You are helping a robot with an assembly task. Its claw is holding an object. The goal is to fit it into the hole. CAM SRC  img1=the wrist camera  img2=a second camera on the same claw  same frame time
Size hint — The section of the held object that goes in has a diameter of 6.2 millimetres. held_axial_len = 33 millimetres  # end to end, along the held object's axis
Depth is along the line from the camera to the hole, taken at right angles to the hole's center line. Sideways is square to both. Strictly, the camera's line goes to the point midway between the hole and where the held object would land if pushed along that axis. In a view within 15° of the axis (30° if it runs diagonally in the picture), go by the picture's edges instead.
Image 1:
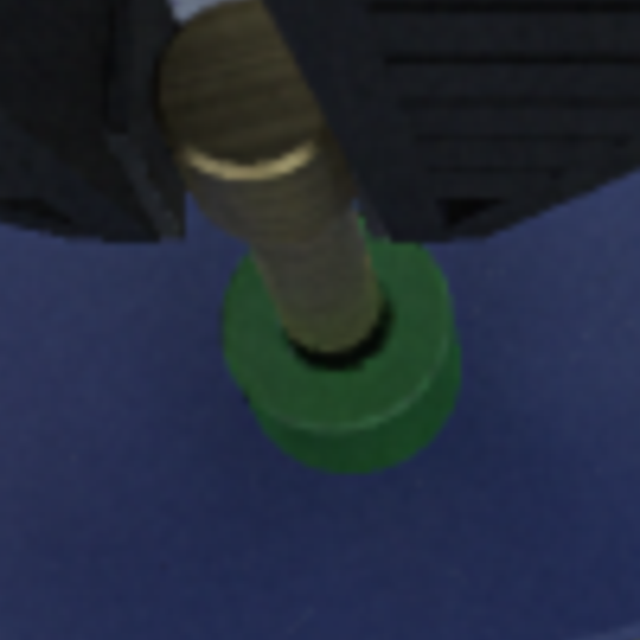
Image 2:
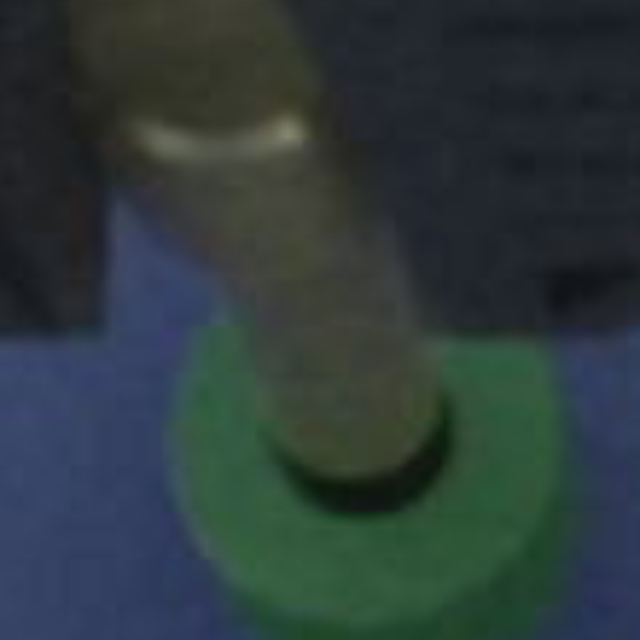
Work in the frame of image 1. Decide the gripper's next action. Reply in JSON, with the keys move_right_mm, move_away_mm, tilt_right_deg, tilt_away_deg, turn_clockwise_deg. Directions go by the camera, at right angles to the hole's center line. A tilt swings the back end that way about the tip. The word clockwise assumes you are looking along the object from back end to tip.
{"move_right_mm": 0.0, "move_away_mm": 0.1, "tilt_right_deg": 0, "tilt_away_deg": 0, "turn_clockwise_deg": 0}
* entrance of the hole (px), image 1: x=335, y=317
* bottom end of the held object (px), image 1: x=329, y=302
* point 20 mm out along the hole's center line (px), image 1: x=295, y=204
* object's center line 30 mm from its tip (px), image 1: x=257, y=106
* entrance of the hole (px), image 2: x=363, y=429
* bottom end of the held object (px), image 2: x=352, y=394
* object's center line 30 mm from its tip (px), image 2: x=233, y=41
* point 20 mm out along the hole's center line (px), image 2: x=294, y=229
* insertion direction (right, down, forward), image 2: [0.00, 0.30, 0.95]
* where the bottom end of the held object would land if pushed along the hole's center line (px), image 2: x=363, y=426
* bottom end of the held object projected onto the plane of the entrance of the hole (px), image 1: x=335, y=319
